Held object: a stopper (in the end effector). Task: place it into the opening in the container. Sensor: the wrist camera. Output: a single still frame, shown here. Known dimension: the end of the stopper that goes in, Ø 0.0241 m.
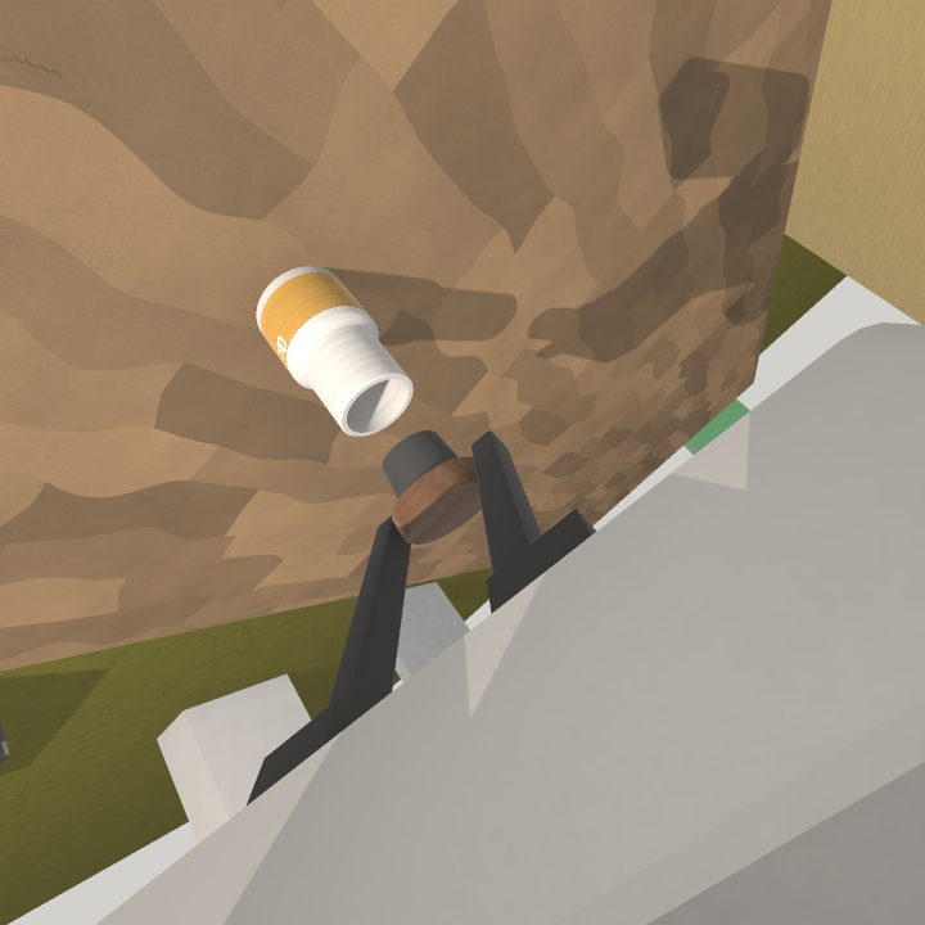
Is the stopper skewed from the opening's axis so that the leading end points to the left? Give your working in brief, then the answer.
Leading end at [411, 453]
20 mm back along its center line: [443, 499]
If it were straight, that would be at [445, 497]
The difference has a component of 3.0 px to the left
At about 3.16 px/mm, that's 3.0 / 3.16 = 0.9 mm
Its tail end leans asin(0.9 / 20) = 3° that way, so its leading end points to the right
So: No
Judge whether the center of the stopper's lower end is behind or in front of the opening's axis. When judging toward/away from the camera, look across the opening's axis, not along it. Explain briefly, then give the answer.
Leading end at [411, 453], opening at [378, 406]
Gap along the axis ≈ 21.0 mm
Pushed straight in, it lands at [378, 410]
Its miss has a component of 2.4 px away from the viewer
Scale that way ≈ 1.58 px/mm
Offset = 2.4 / 1.58 = 1.5 mm
So: Behind
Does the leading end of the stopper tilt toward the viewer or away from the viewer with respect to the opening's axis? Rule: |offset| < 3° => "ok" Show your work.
If it were straight, the stopper would be seen about 64° from end-on
It's seen about 63° from end-on
Its tail end leans 64 - 63 = 1° toward the viewer, so its leading end points away from the viewer
So: ok
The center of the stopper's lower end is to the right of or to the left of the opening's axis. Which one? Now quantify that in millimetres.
Left, 0.9 mm
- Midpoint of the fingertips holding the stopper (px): [441, 490]
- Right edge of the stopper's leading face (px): [438, 434]
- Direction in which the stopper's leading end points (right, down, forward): [-0.55, -0.74, 0.39]
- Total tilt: 3°
